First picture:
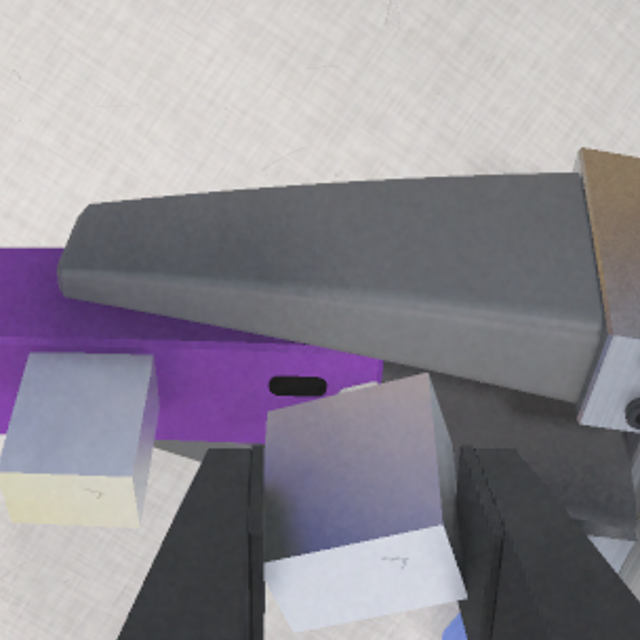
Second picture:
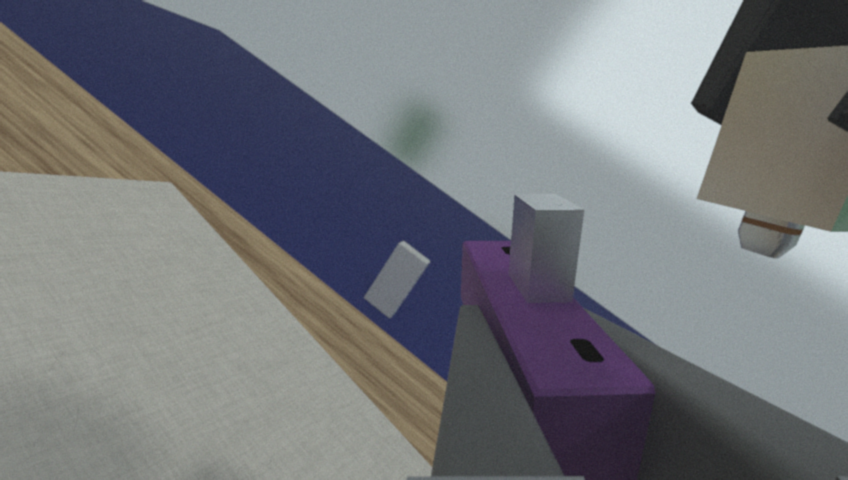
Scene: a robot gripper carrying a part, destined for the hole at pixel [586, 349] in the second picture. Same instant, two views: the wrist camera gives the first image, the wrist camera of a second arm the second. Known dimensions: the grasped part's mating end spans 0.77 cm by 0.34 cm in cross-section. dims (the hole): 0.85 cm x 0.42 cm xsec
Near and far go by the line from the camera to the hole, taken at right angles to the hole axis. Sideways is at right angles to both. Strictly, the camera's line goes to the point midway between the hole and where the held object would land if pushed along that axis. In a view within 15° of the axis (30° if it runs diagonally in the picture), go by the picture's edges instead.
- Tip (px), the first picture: x=360, y=392
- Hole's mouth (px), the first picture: x=297, y=386
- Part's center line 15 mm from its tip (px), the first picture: x=362, y=480
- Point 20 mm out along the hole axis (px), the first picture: x=292, y=492
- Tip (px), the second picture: x=759, y=252
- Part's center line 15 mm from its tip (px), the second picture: x=797, y=159
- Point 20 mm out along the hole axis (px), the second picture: x=601, y=252
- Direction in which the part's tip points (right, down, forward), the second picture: [-0.13, 0.94, 0.32]
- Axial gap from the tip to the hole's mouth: 22.3 mm
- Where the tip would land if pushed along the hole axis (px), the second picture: x=726, y=370
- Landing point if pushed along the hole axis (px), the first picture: x=359, y=271

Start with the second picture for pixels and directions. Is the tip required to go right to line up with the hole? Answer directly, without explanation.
No

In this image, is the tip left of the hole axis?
No

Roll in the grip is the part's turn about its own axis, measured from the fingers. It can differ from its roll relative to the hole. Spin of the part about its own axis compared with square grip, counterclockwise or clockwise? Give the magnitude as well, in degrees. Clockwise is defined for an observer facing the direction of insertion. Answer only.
20 degrees counterclockwise

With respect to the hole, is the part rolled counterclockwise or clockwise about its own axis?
Counterclockwise

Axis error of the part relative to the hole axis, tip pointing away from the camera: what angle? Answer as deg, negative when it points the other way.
-4

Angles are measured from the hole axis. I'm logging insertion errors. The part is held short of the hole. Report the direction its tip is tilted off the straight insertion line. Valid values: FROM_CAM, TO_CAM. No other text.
TO_CAM

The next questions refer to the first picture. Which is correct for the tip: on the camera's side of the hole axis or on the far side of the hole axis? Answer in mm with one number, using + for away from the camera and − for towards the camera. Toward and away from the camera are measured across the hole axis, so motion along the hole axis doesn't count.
-22.0

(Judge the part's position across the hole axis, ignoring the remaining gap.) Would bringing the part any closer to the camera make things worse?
Yes
